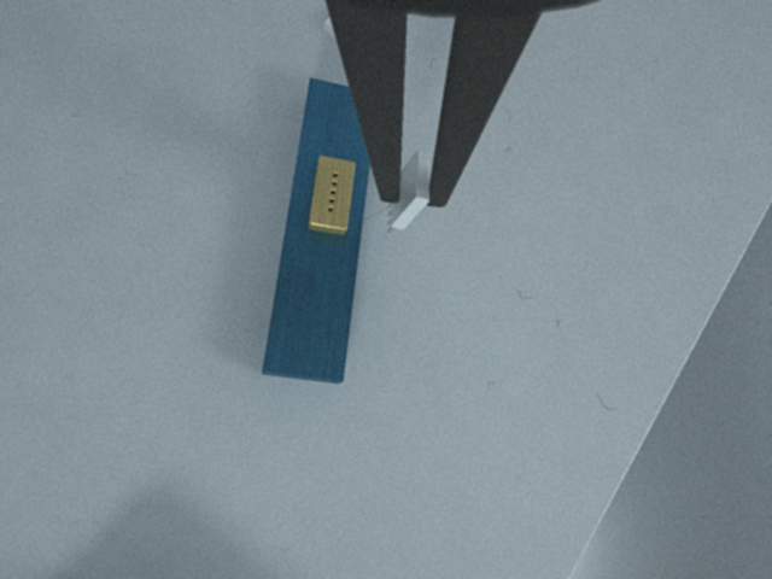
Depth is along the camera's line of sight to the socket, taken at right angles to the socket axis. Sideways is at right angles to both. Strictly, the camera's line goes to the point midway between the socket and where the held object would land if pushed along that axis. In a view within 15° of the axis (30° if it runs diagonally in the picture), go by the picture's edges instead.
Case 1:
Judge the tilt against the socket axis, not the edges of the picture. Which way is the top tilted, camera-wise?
Away from the camera.
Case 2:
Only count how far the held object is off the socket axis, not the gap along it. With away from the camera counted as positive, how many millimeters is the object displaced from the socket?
-4 mm
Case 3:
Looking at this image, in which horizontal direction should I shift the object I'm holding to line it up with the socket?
To the left.
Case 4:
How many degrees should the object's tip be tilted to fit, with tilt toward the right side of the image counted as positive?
8°
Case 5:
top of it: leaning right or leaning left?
right
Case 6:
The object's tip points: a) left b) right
a
